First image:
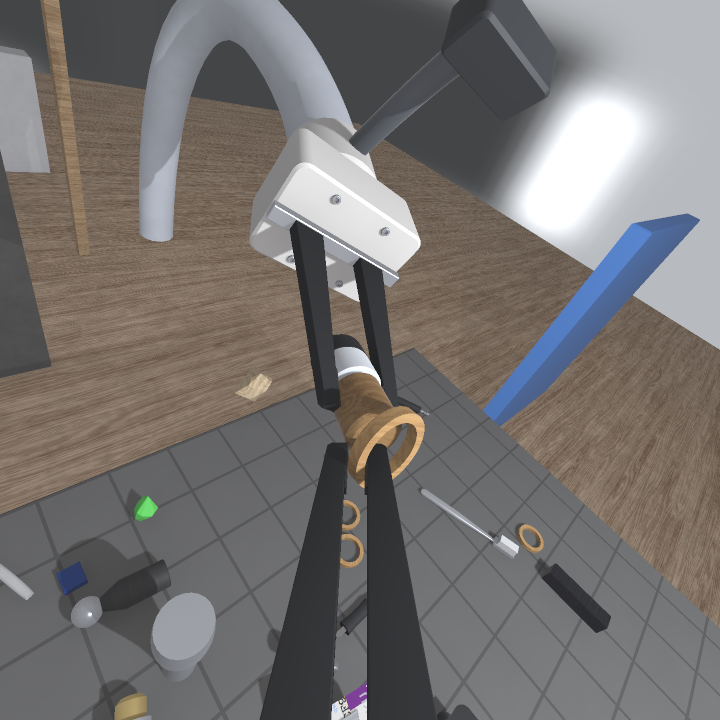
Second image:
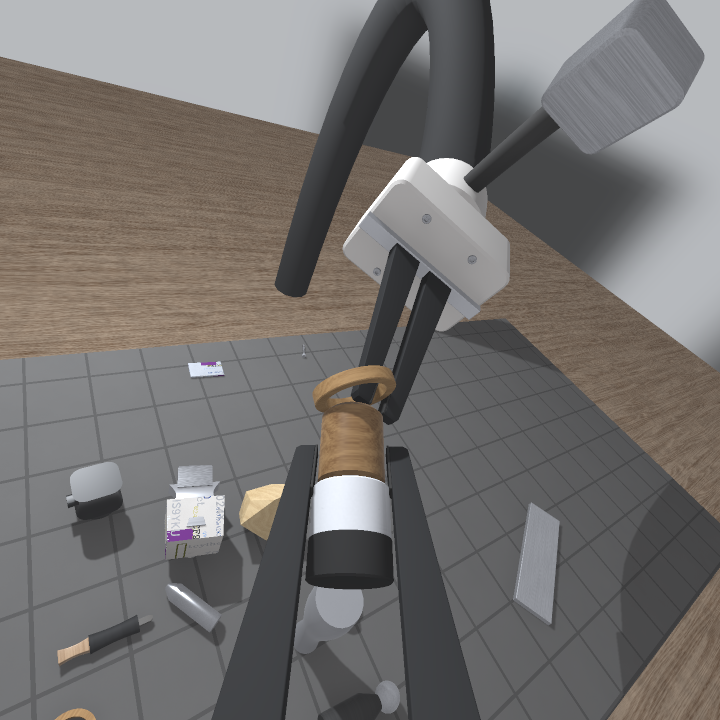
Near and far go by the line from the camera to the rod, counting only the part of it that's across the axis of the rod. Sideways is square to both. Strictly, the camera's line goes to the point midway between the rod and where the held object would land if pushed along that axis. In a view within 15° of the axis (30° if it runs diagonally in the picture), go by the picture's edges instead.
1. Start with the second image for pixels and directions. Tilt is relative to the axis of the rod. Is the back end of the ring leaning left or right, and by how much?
Left, 16°
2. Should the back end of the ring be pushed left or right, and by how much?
Right, 16°
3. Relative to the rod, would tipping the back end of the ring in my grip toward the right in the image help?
Yes
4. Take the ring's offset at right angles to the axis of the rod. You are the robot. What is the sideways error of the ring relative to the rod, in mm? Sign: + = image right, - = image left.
+1.2 mm
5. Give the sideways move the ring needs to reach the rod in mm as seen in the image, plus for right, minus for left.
-1.2 mm
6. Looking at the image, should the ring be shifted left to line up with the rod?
Yes
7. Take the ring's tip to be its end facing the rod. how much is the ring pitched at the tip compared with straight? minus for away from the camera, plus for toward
-11°
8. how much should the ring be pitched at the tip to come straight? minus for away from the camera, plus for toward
+11°
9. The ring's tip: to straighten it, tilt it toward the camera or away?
Toward, by 11°.
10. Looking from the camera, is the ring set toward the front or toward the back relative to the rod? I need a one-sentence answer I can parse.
It is set toward the front.
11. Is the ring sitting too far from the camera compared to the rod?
No
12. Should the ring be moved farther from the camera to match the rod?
Yes
